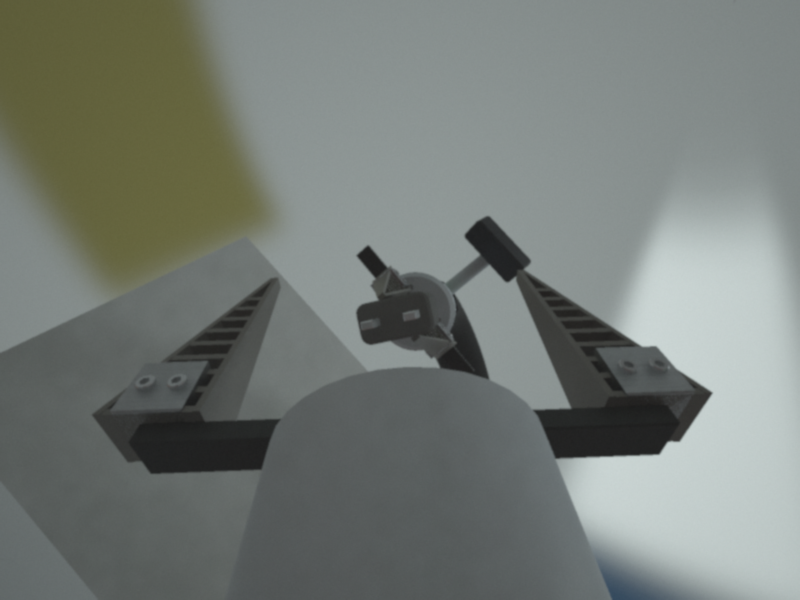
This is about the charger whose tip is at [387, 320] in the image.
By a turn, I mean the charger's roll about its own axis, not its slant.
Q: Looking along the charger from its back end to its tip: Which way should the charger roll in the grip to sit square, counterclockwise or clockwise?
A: Clockwise

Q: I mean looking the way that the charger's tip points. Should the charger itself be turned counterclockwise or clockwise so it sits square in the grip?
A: Clockwise

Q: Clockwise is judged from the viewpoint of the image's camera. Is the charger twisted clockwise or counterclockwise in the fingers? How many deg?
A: Clockwise, 28 degrees

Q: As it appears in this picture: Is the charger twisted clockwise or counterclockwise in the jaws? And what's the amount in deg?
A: Clockwise, 28 degrees
